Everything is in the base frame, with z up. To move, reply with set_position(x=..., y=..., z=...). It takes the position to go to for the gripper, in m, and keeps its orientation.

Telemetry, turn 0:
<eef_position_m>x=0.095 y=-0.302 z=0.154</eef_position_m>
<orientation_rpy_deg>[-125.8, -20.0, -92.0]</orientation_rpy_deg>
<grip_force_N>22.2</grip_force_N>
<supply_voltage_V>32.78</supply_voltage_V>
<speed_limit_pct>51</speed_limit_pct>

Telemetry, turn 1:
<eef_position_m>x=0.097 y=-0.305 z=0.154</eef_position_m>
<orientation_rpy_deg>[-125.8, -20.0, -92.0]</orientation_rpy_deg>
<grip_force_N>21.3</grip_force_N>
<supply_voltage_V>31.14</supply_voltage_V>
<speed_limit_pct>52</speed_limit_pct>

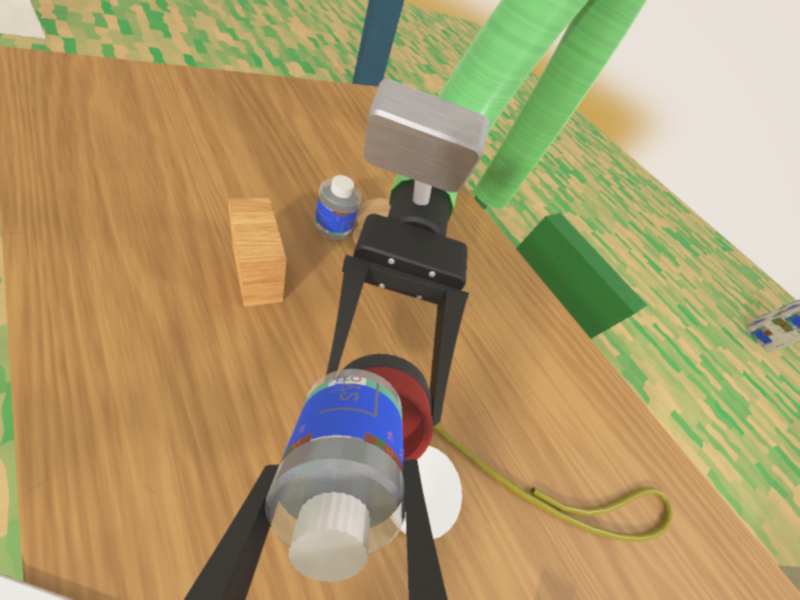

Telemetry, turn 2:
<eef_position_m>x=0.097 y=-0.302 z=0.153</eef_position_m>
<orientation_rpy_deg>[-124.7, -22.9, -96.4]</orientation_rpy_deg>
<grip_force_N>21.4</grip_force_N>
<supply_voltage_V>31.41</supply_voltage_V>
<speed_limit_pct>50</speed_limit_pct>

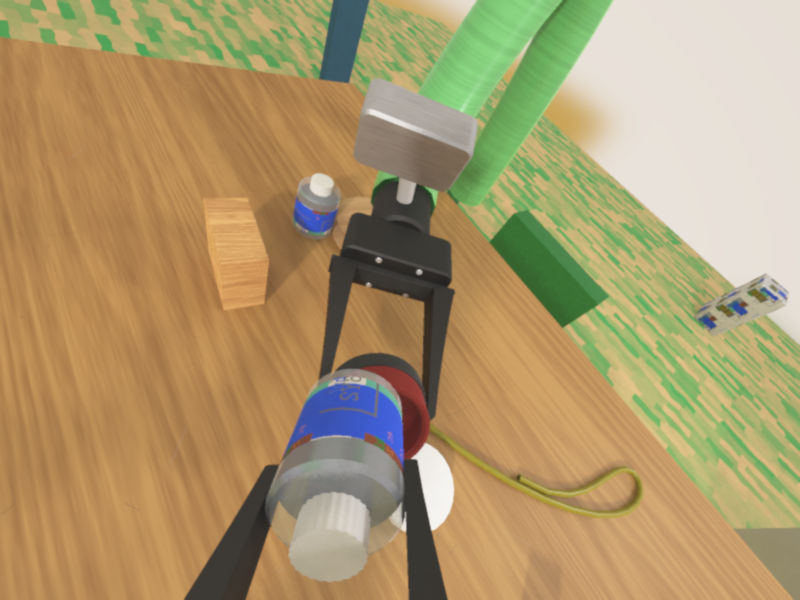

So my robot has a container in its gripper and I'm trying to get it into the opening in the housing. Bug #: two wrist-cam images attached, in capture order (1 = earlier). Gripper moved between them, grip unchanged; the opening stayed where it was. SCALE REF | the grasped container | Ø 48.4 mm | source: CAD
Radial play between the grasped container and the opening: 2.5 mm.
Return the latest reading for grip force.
21.4 N
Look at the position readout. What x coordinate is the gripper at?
0.097 m
